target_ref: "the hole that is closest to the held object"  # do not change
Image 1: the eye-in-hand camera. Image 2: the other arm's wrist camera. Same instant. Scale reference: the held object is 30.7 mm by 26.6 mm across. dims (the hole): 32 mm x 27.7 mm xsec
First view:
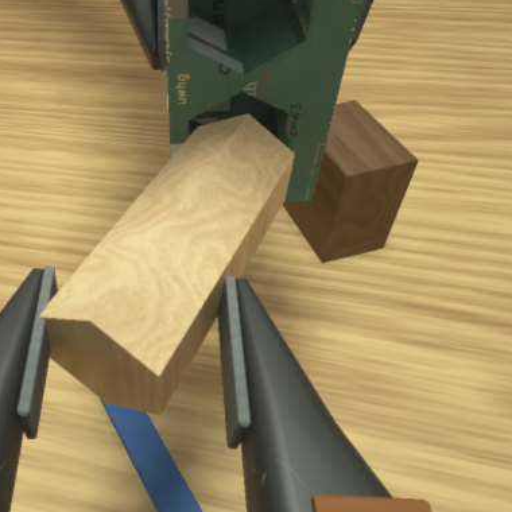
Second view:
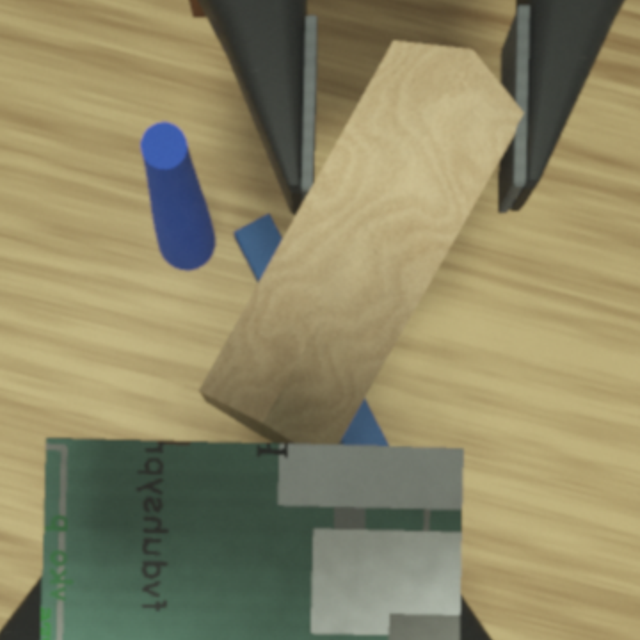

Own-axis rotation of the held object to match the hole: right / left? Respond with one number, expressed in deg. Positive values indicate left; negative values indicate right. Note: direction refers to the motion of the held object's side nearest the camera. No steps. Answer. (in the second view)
-1

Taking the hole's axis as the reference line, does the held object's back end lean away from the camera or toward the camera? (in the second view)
Toward

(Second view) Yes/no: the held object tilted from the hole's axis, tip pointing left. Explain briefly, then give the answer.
Tip at (262, 431)
50 mm back along its center line: (393, 198)
If it were straight, that would be at (269, 168)
The difference has a component of 124.2 px right
At about 5.28 px/mm, that's 124.2 / 5.28 = 23.5 mm
Its back end leans asin(23.5 / 50) = 28° that way, so its tip points left
So: Yes
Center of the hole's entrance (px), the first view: (238, 145)
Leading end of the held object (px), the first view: (241, 163)
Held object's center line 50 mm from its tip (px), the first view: (150, 293)
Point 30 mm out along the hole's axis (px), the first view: (249, 222)
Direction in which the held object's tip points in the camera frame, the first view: [0.50, -0.67, 0.55]
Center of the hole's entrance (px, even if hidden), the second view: (262, 473)
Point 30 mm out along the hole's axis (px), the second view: (266, 316)
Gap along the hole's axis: 8.2 mm
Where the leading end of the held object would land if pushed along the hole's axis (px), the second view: (261, 473)
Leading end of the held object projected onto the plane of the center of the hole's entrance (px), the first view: (238, 144)
